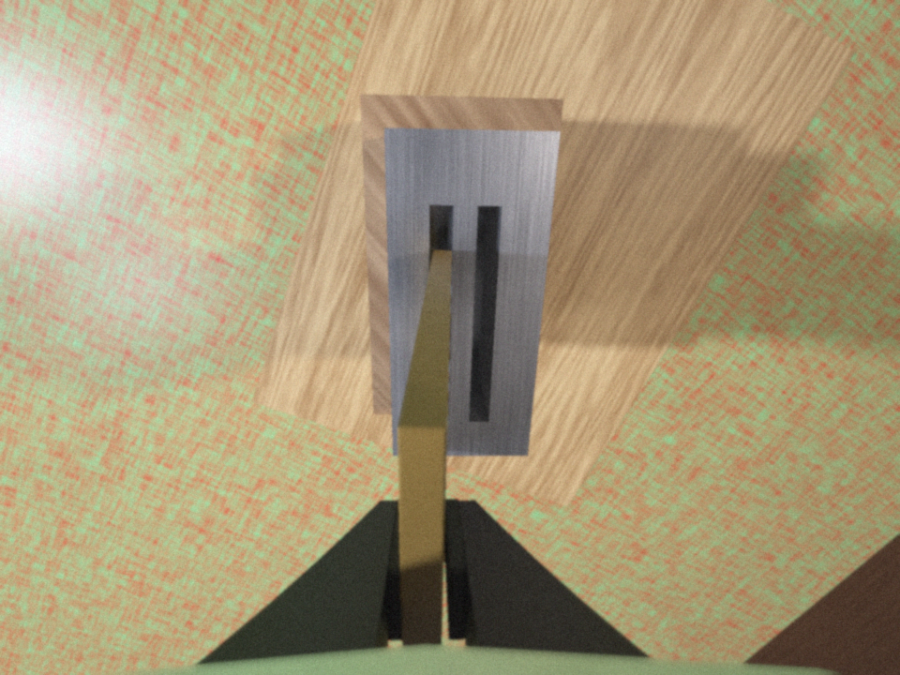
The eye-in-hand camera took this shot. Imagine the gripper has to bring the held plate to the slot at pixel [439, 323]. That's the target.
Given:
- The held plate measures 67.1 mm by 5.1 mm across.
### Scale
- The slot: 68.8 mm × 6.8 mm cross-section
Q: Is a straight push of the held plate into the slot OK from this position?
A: Not yet. Swing the held plate's back end 3° right, pivoting on its leading end. Move the held plate 12 mm toward the camera. Then slide it straight in.
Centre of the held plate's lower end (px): [441, 358]
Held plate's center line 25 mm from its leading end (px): [438, 397]
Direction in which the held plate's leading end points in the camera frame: [0.02, -0.37, 0.93]

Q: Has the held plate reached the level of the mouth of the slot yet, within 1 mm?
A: Yes
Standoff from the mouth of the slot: 0 mm
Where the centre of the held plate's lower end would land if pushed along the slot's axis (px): [441, 358]
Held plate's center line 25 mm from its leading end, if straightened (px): [443, 397]
